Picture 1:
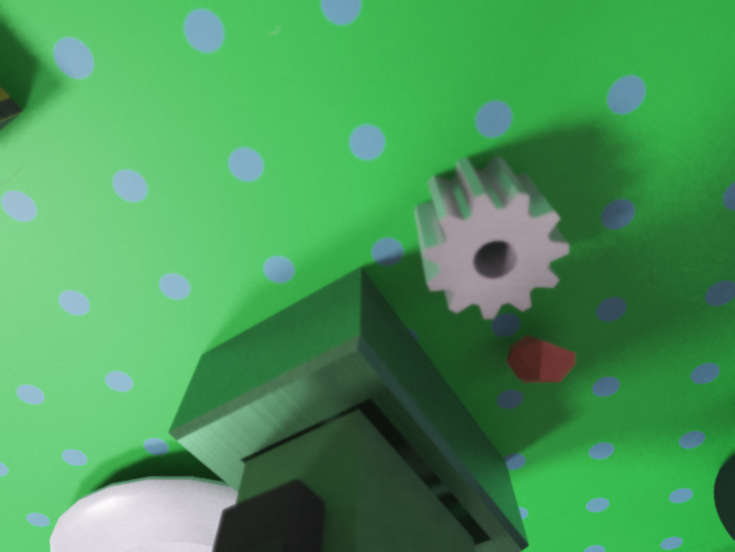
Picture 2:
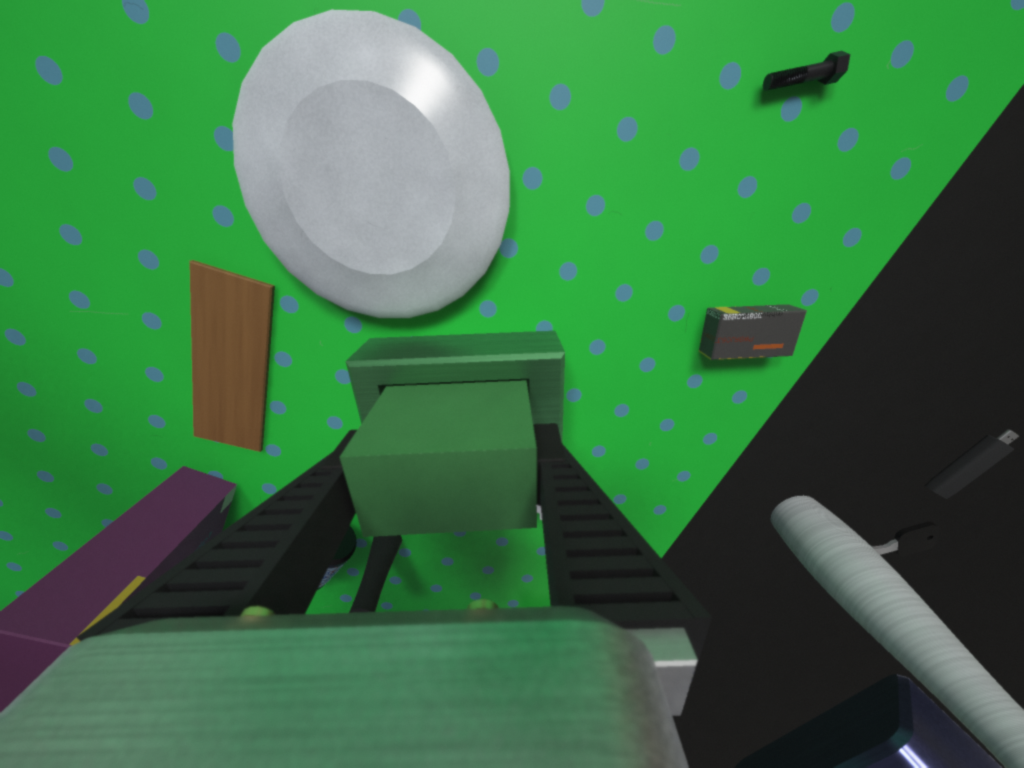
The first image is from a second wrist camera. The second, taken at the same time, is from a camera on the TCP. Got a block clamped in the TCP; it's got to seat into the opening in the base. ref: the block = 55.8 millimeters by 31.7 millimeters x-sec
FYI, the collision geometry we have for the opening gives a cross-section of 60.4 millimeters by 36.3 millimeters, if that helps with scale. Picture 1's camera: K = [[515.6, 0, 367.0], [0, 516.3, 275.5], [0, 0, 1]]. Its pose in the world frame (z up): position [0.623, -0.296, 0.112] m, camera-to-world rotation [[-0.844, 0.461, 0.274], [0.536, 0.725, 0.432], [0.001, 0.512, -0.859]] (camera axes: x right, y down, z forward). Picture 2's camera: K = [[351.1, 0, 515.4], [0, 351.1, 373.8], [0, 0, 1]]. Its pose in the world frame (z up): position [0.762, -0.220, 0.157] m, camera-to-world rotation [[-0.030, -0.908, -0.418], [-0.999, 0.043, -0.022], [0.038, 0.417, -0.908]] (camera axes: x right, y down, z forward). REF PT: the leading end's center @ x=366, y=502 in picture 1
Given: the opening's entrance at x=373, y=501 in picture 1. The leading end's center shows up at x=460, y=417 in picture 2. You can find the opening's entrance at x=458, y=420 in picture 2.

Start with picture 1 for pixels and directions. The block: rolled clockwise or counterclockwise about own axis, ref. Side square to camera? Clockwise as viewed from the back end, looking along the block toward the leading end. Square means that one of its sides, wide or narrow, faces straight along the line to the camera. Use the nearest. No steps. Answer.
Counterclockwise

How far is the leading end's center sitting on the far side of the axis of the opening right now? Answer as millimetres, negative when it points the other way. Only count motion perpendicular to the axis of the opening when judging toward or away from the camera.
-0.1

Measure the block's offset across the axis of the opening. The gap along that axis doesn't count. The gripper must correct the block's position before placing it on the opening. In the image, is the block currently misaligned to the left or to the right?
To the left

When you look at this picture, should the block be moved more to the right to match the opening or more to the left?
right

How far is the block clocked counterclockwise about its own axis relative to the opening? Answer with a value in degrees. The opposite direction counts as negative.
0

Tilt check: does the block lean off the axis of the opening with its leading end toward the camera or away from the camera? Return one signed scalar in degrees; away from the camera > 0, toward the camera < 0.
0

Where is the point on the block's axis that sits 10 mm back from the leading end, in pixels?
x=366, y=540

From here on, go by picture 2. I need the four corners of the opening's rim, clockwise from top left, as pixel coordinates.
x=377, y=384, x=529, y=378, x=530, y=452, x=393, y=458

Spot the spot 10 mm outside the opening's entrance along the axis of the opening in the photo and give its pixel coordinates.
x=455, y=434

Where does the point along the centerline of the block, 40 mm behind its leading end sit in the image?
x=447, y=484

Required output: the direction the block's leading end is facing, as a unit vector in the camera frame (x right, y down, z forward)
[-0.04, -0.42, 0.91]

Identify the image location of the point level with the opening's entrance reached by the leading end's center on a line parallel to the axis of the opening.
x=460, y=417

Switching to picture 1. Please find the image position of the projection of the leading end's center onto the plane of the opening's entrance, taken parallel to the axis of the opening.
x=366, y=501
